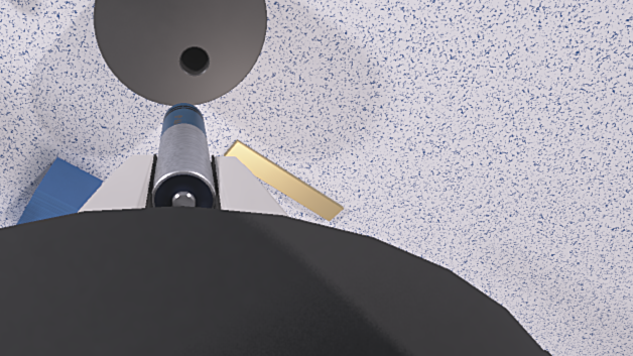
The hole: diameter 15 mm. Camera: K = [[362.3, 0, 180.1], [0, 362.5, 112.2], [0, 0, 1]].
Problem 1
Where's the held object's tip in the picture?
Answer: (183, 122)

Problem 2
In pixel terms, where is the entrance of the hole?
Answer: (194, 61)

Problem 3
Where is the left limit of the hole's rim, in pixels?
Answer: (180, 60)

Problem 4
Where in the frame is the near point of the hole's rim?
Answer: (195, 47)

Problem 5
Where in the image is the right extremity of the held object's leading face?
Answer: (204, 122)

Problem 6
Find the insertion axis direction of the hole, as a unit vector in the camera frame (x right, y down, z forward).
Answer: [0.04, -0.43, 0.90]

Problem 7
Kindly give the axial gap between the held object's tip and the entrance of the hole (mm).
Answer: 71.4 mm

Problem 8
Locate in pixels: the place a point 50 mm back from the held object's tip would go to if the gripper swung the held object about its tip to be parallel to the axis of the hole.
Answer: (176, 222)

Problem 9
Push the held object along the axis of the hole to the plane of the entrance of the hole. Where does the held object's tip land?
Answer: (188, 61)

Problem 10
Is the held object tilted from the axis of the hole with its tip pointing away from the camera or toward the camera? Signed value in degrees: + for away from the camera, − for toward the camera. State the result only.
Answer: 6.7

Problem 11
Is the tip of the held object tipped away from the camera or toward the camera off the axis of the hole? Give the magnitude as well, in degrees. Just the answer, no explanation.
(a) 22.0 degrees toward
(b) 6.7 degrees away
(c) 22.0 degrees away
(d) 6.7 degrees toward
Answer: b

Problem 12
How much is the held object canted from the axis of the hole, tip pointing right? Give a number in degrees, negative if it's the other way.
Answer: -1.7

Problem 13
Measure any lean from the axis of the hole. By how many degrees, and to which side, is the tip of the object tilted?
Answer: 1.7° to the left

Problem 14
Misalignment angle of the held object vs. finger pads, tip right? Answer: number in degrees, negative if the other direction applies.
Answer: -0.5
